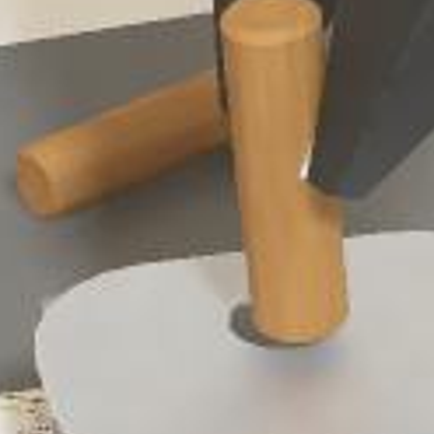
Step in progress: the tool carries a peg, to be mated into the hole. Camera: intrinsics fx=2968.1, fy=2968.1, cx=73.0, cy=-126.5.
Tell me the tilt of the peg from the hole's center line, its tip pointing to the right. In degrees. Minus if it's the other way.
5
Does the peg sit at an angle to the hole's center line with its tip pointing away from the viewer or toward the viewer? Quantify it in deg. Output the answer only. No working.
away, 3 degrees
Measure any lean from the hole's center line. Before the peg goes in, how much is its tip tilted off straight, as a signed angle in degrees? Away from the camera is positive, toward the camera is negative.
+3°
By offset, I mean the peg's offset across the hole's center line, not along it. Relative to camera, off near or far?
Near
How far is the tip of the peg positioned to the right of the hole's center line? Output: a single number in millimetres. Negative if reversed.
2.8
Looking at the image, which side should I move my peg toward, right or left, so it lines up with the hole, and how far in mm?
Left, 2.8 mm
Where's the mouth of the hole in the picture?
x=281, y=316
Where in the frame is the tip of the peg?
x=301, y=319
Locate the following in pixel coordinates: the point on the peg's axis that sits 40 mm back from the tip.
x=275, y=69
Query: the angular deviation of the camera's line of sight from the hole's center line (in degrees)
56 degrees
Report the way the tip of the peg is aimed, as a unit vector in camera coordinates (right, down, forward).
[0.12, 0.88, 0.46]
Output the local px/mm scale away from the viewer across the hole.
4.1
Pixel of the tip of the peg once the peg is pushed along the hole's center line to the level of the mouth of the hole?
x=301, y=334
